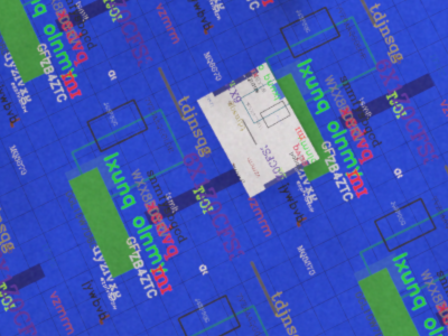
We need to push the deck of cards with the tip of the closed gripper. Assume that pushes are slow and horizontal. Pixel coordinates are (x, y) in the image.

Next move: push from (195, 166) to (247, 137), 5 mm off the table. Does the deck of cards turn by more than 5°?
No.
